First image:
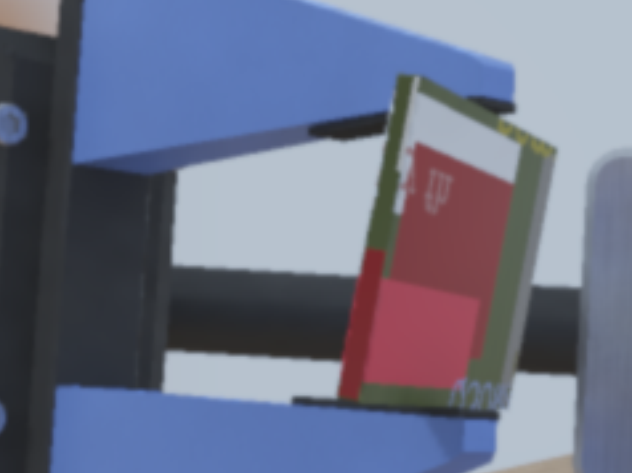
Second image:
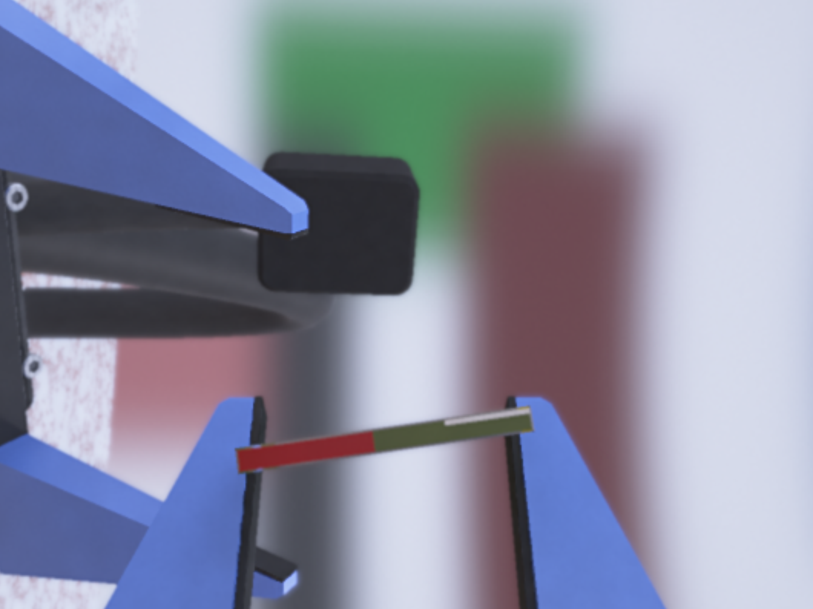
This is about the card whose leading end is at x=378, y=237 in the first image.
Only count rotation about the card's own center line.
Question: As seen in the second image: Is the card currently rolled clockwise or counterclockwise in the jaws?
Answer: Counterclockwise
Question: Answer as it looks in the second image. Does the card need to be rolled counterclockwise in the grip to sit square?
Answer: No
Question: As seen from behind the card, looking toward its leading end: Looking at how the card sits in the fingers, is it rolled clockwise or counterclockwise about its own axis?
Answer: Counterclockwise
